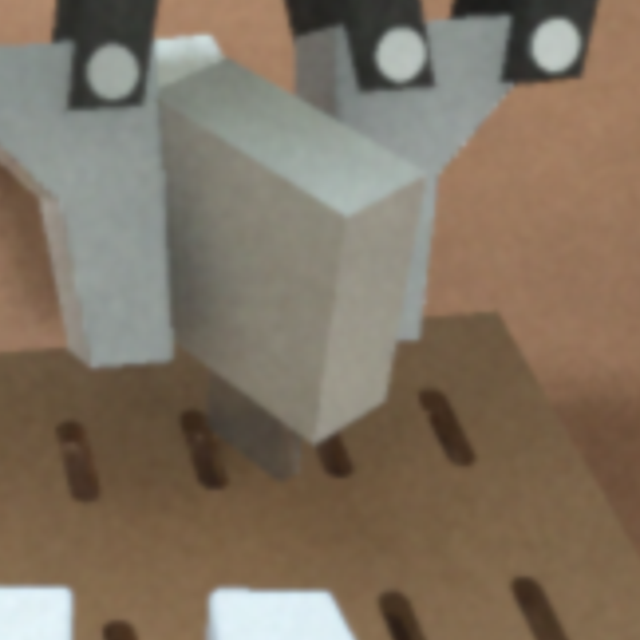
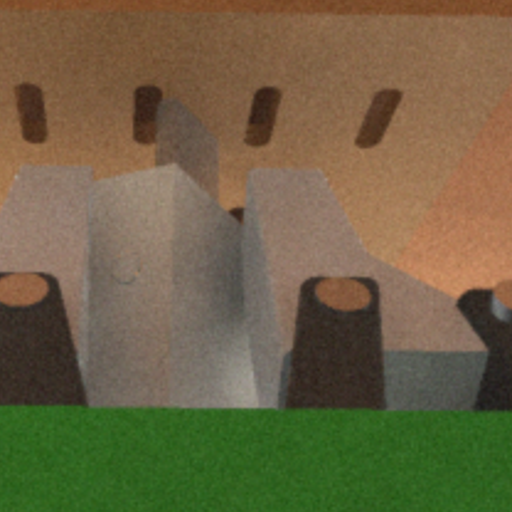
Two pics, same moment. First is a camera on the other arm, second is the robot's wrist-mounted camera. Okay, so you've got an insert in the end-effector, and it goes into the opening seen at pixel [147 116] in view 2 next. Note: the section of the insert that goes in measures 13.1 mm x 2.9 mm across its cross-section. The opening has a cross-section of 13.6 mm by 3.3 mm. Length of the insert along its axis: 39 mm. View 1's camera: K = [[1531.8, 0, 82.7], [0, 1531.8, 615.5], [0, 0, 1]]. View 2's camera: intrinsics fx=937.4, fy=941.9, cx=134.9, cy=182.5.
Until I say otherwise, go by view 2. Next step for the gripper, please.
Roll the insert 30° clockwise, as seen from its back end. Move the insert 5 mm to the left and 1 mm toward the viewer. Then push it straight in.

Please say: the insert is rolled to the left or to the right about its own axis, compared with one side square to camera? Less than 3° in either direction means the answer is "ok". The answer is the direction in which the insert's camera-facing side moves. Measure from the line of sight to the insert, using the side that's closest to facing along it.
left

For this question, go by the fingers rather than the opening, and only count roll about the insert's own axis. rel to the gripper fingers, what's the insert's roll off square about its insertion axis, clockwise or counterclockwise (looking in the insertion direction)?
counterclockwise

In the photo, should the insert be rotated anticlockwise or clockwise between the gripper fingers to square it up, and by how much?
It should be rotated 30° clockwise between the fingers.
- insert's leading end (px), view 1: (250, 448)
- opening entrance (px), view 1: (203, 448)
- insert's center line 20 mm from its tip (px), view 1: (266, 300)
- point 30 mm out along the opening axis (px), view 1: (227, 210)
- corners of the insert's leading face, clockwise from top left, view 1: (203, 424), (222, 414), (299, 472), (280, 484)
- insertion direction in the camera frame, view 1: [-0.02, 0.68, 0.73]
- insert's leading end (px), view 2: (189, 123)
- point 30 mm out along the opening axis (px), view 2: (146, 358)
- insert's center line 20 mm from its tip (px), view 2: (186, 278)
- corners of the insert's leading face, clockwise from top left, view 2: (155, 101), (176, 96), (220, 143), (201, 147)
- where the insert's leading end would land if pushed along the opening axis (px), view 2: (189, 121)
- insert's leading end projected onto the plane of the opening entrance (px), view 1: (250, 450)
